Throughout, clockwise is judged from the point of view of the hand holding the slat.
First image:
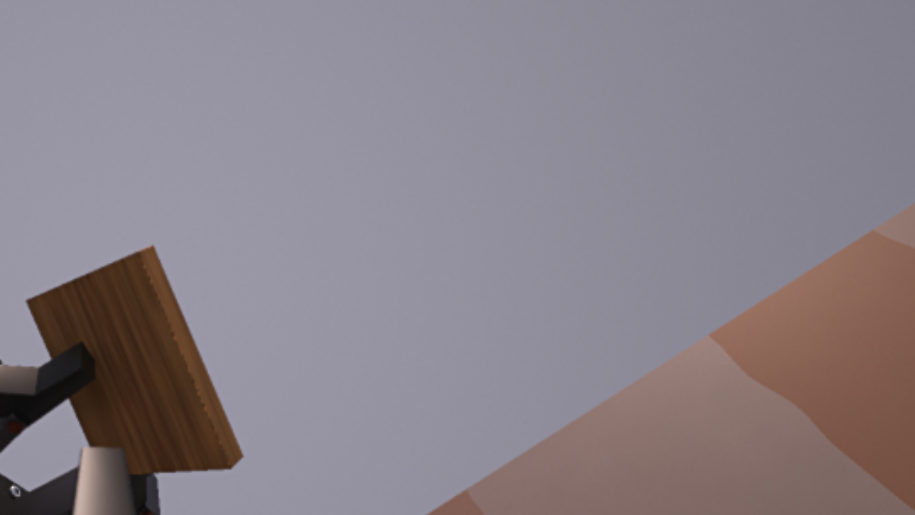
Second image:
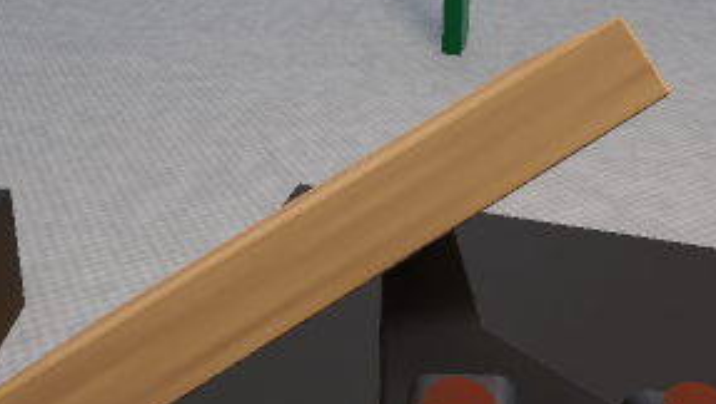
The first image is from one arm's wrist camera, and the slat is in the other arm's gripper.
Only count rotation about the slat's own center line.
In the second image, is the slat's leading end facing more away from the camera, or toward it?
away
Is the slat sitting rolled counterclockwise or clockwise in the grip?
counterclockwise
